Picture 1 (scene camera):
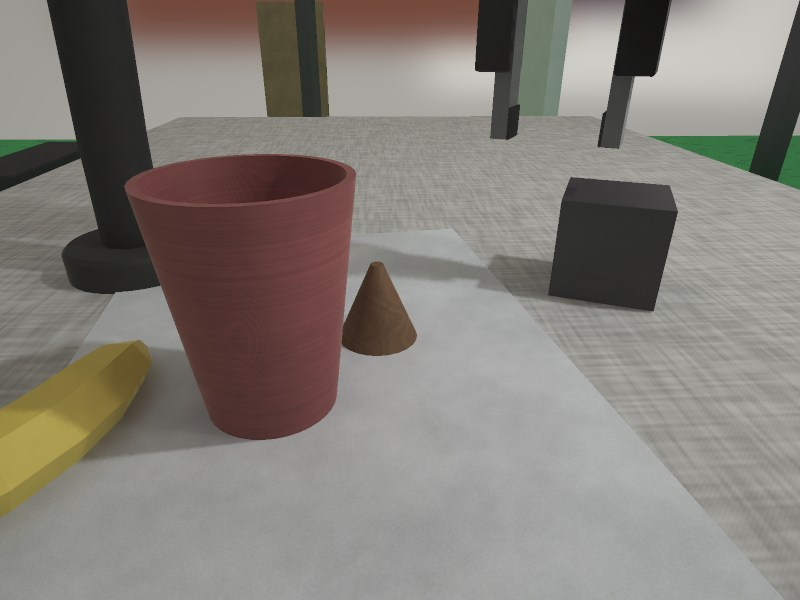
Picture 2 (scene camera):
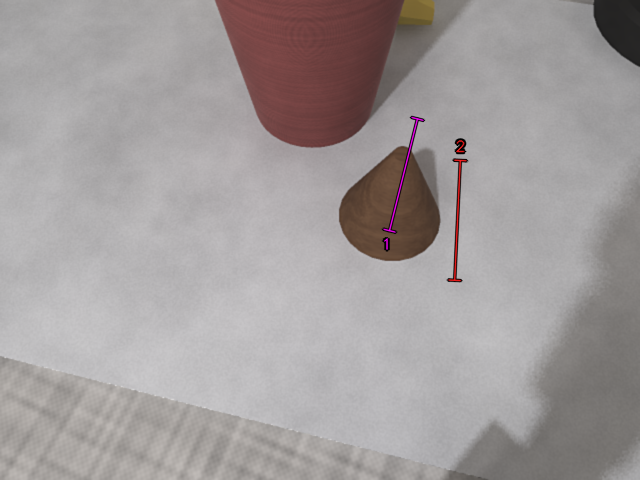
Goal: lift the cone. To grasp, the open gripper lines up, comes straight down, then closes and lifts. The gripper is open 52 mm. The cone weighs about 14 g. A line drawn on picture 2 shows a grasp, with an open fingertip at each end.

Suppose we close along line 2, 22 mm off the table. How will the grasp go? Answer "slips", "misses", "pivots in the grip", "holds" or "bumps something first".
misses
